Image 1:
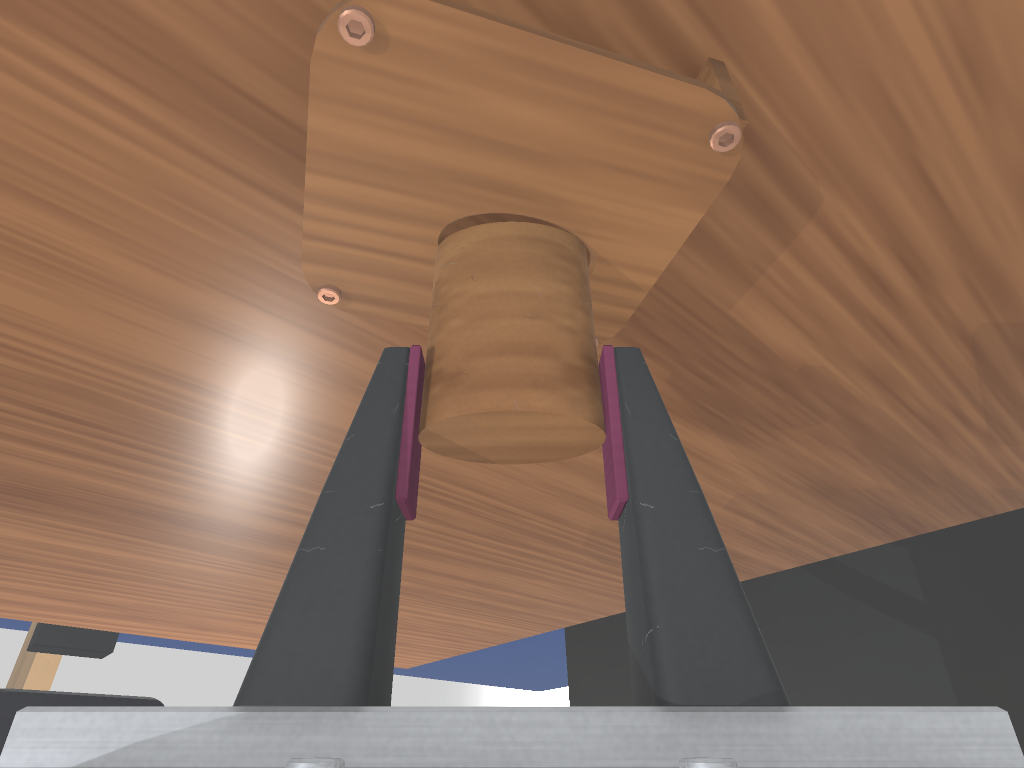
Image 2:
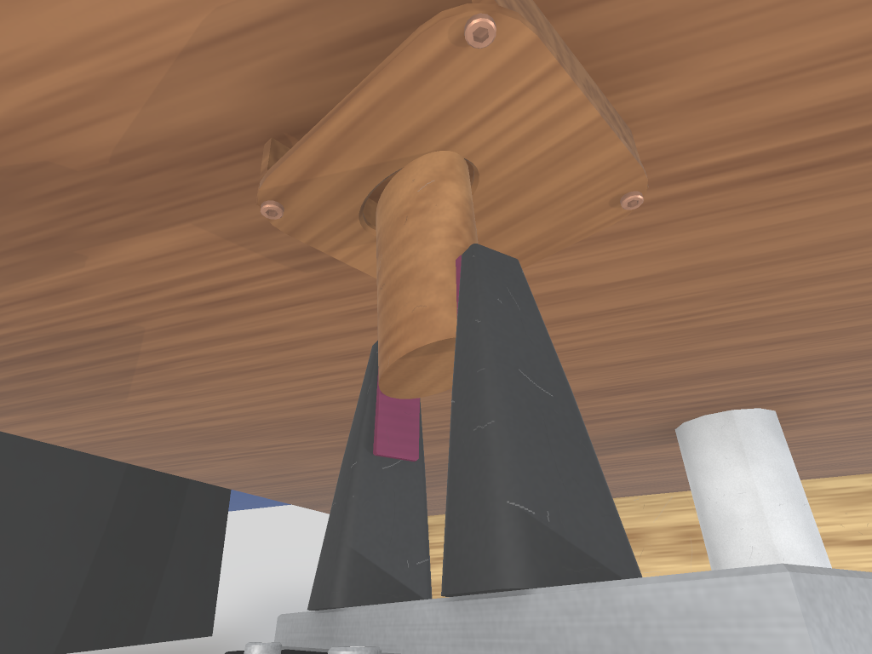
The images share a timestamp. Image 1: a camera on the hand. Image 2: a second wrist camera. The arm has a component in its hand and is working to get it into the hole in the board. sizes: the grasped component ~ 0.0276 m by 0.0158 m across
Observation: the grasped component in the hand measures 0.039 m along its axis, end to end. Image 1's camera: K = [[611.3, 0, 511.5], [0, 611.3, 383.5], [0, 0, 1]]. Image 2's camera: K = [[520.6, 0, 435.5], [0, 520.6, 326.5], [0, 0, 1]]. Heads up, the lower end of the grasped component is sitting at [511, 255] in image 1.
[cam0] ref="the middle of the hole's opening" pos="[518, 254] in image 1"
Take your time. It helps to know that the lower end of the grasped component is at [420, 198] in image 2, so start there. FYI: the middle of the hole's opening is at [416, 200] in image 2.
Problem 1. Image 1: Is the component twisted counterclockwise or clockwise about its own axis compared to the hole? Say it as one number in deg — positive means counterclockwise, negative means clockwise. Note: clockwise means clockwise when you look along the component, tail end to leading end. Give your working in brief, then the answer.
Across its leading end, its midline runs from [437, 255] to [585, 255]
Matched to the hole, that would run from [438, 238] to [579, 271]
So it's rolled about 18° counterclockwise
Final answer: +18
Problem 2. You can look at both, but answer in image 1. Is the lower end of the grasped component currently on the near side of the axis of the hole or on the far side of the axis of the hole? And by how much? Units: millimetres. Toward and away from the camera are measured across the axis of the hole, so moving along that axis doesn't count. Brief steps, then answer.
Image 1: leading end at [511, 255], hole at [518, 254]
Image 2: leading end at [420, 198], hole at [416, 200]
Let g be the gap along the axis, d the offset away from image 1's camera, and s the offset to the right in image 1
s ≈ -1.4 mm
In image 1 it looks 0.1 mm out along the axis: 0.69 g + 0.72 d + 0.01 s = 0.1
In image 2 it looks -0.4 mm out along the axis: 0.75 g - 0.31 d + 0.58 s = -0.4
Solving: g = 0.4 mm, d = -0.3 mm
Final answer: 0.3 mm to the near side
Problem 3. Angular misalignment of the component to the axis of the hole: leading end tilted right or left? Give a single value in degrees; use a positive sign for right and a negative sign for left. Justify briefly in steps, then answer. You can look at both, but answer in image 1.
Leading end at [511, 255]
30 mm back along its center line: [511, 390]
If it were straight, that would be at [515, 391]
The difference has a component of 3.3 px left
At about 6.44 px/mm, that's 3.3 / 6.44 = 0.5 mm
Its tail end leans asin(0.5 / 30) = 1° that way, so its leading end points right
Final answer: +1
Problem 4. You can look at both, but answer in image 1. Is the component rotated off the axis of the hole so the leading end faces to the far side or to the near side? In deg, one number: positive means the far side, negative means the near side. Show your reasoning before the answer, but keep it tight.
If it were straight, the component would be seen about 44° from end-on
It's seen about 43° from end-on
Its tail end leans 44 - 43 = 1° to the near side, so its leading end points to the far side
Final answer: +1
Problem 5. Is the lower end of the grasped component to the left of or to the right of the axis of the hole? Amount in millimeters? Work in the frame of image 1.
1.4 mm left
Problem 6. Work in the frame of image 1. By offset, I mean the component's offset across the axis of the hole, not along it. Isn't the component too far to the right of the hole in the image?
No
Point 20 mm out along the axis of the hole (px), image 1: [522, 339]
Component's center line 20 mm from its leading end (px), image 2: [426, 280]
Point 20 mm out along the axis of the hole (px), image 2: [420, 282]
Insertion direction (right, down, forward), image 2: [-0.05, -0.89, 0.46]
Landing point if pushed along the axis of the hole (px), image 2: [420, 197]
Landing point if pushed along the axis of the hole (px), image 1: [511, 254]
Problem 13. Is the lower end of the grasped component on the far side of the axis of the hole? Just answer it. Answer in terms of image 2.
No
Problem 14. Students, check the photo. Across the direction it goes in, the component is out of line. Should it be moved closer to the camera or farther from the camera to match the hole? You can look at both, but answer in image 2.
Farther
